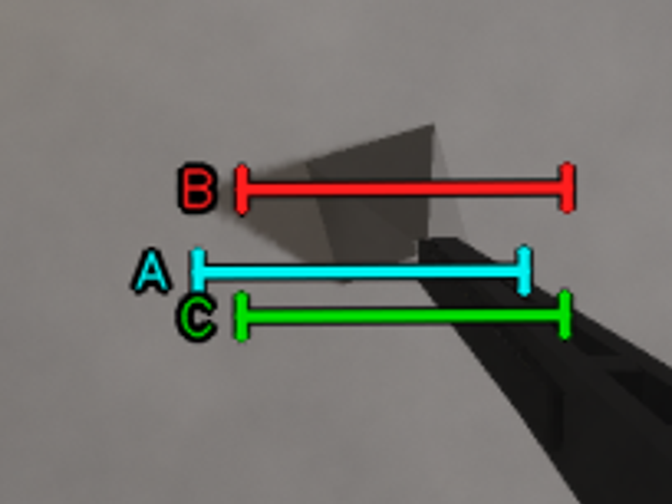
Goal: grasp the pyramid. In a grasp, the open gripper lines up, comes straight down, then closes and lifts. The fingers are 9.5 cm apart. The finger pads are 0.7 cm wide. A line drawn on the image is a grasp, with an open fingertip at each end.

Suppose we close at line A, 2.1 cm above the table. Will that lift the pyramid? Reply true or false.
false
